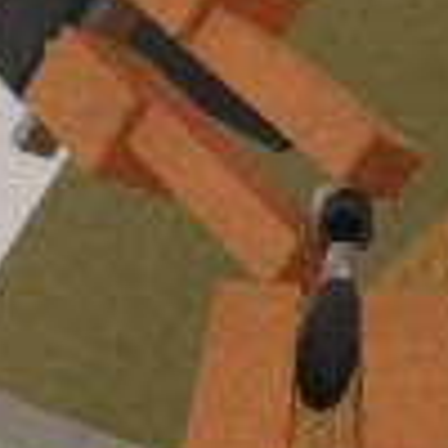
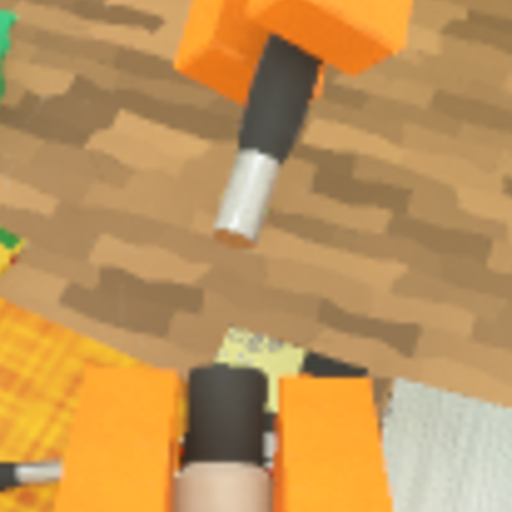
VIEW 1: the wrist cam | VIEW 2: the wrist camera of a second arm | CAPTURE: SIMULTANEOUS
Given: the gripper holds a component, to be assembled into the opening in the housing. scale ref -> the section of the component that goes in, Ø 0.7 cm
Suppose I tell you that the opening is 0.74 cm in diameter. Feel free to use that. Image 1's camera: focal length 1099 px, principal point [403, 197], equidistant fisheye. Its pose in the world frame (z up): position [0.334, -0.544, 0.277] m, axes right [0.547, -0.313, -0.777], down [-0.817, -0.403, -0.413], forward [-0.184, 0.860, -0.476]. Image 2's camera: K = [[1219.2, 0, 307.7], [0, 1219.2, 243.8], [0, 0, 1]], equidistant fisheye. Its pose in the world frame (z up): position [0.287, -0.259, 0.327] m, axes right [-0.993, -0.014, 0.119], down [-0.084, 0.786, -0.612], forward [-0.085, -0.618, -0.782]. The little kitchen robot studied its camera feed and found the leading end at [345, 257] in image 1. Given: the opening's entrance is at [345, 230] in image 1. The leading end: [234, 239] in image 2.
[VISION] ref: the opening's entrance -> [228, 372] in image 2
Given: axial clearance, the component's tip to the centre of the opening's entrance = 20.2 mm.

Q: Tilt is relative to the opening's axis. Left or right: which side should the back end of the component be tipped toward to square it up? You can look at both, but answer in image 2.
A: Left
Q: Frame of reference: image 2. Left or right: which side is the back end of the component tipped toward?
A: Right
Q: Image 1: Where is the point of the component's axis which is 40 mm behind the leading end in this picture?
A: [322, 383]
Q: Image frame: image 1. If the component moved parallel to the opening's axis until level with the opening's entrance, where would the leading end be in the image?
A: [345, 230]
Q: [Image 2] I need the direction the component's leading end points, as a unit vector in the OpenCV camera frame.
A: [-0.26, 0.89, -0.38]
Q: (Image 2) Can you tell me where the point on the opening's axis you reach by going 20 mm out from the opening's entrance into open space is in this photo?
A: [233, 240]
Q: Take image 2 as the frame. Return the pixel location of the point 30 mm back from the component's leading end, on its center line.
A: [287, 72]
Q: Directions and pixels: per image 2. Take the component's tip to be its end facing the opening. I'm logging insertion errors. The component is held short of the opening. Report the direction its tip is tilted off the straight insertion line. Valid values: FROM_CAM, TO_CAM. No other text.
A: TO_CAM
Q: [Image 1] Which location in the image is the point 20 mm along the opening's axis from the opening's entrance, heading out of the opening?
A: [345, 256]
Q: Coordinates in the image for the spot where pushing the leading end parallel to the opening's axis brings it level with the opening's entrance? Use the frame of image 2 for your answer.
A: [228, 372]
